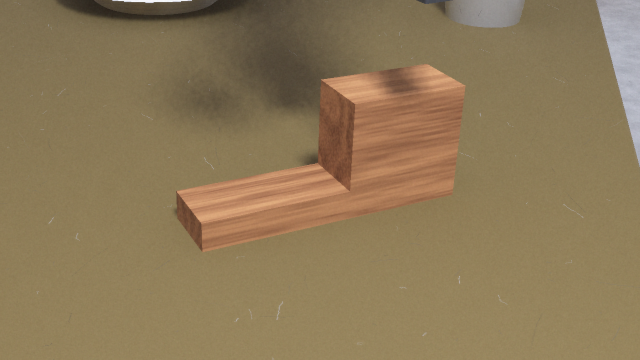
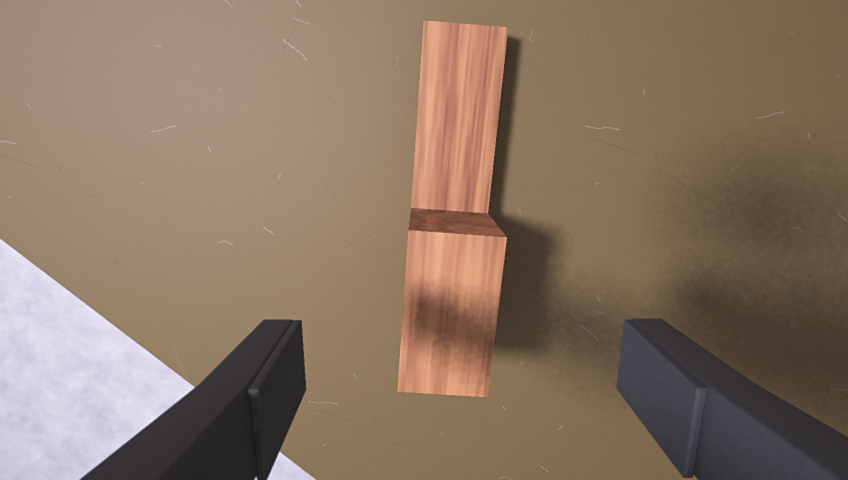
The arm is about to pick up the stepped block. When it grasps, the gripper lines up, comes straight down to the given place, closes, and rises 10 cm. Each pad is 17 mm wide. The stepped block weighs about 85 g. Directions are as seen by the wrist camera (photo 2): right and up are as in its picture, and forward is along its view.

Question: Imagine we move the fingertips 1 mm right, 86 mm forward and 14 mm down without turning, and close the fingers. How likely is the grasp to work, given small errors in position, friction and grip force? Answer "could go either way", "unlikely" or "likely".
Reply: likely
